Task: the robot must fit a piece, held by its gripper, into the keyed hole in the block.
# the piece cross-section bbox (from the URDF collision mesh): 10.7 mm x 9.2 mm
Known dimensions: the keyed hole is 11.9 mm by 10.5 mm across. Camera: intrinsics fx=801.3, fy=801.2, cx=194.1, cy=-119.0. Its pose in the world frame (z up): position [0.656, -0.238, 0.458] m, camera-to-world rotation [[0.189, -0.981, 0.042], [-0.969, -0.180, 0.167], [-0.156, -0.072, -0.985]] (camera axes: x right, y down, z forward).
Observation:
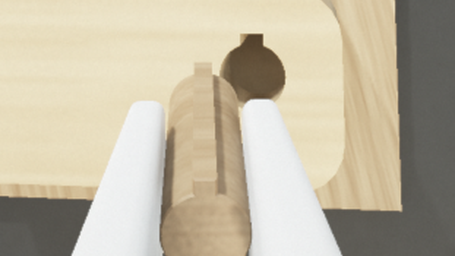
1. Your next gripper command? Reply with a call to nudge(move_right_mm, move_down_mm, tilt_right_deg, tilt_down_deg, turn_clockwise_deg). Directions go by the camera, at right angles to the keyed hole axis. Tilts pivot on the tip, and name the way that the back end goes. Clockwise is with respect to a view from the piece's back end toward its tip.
nudge(4.8, -0.5, -8, -14, -1)
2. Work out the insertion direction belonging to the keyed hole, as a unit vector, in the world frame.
[0.00, 0.00, -1.00]
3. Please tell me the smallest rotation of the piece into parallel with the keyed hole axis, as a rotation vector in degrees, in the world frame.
[-11, 12, 0]
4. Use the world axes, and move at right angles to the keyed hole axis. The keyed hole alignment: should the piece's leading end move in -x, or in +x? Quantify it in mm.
+x, 1.4 mm
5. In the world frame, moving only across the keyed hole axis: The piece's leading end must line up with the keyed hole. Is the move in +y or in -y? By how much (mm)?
-y, 4.6 mm
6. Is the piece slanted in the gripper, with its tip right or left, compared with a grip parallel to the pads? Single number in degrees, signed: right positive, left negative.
0
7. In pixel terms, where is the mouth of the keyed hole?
[252, 76]
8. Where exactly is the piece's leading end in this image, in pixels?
[203, 104]
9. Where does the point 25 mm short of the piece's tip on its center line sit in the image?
[205, 213]
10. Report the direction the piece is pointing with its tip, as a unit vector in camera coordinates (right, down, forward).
[0.00, -0.17, 0.98]
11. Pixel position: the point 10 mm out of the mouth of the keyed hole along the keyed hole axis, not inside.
[246, 88]
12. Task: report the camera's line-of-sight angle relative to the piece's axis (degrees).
26 degrees
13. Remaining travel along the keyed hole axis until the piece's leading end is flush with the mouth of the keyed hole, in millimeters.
Can't tell exactly when looking along the axis: roughly 9 to 23 mm. A side view would help.
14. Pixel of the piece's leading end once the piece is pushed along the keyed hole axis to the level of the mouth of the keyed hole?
[221, 79]
